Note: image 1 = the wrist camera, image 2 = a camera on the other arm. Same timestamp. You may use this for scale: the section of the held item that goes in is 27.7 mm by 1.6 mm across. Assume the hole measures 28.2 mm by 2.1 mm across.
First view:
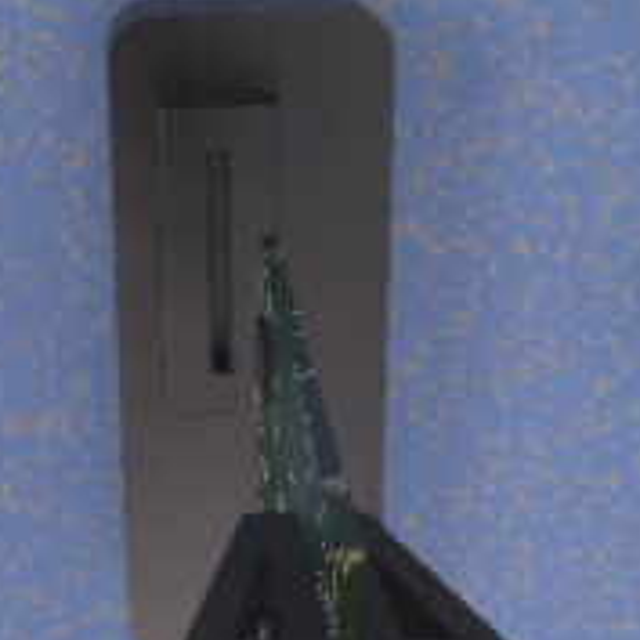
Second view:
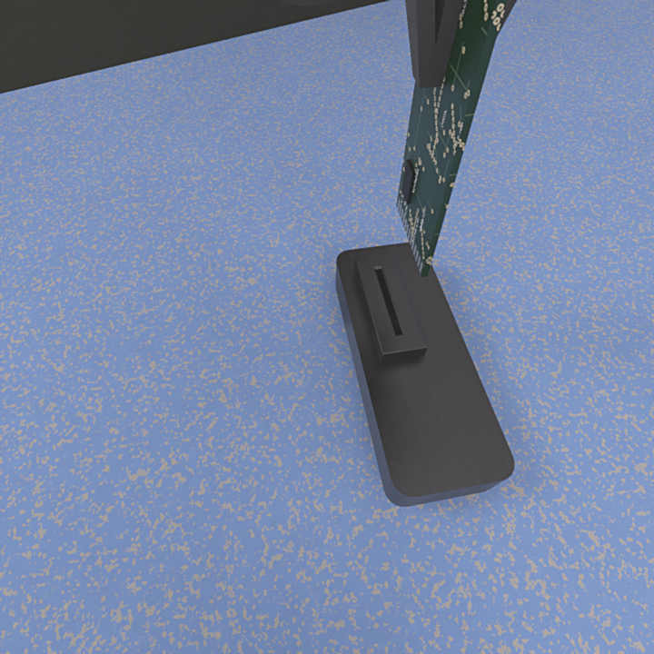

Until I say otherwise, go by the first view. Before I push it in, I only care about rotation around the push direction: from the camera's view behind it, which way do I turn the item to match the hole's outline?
Counterclockwise
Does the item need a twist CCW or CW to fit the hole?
It needs a 2° twist CCW.
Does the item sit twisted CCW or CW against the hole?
It sits twisted 2° CW.
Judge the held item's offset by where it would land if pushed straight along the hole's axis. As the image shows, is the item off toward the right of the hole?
Yes
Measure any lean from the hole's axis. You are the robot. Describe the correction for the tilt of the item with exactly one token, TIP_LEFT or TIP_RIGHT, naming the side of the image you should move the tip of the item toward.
TIP_LEFT
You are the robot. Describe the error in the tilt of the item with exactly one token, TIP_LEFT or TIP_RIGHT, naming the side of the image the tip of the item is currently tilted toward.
TIP_RIGHT
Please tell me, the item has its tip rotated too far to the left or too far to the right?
Too far to the right.
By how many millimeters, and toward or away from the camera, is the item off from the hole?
1.7 mm away from the camera.
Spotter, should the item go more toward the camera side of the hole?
Yes
